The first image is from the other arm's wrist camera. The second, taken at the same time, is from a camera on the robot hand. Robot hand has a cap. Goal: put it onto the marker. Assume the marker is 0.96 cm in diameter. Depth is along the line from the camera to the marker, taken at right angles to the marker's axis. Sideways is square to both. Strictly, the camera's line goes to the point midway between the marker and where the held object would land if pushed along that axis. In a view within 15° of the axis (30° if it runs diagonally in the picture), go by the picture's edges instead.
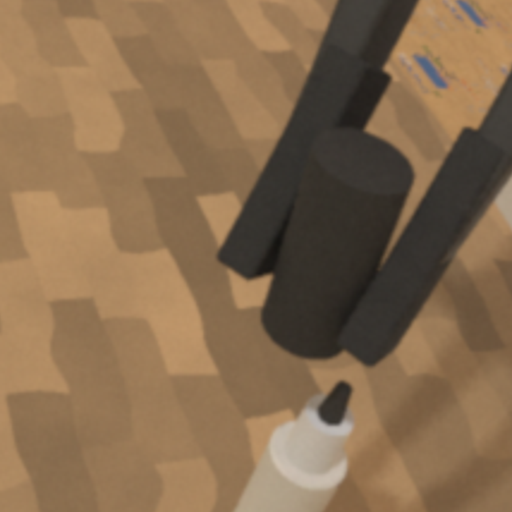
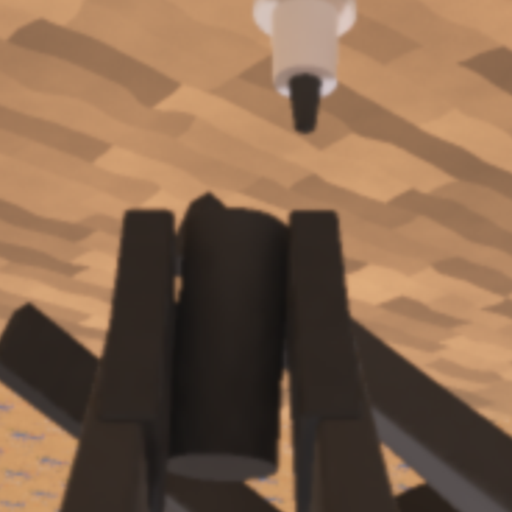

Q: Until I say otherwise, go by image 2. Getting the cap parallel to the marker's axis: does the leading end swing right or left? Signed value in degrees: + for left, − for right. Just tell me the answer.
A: +2.2

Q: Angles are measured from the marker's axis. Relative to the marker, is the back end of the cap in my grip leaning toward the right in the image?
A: No
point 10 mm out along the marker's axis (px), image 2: (305, 196)
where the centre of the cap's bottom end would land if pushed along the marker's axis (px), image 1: (282, 377)
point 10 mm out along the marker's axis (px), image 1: (365, 346)
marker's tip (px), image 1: (344, 387)
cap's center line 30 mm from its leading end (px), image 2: (221, 455)
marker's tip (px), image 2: (305, 128)
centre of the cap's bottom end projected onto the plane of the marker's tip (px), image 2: (240, 149)

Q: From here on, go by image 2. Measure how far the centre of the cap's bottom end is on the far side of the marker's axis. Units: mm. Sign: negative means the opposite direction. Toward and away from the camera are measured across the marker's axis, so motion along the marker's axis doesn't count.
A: +6

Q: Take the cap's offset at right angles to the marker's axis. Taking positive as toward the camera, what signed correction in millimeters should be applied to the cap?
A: +6 mm
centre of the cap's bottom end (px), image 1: (304, 326)
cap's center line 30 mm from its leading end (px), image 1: (361, 168)
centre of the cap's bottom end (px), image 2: (237, 228)
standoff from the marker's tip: 12 mm
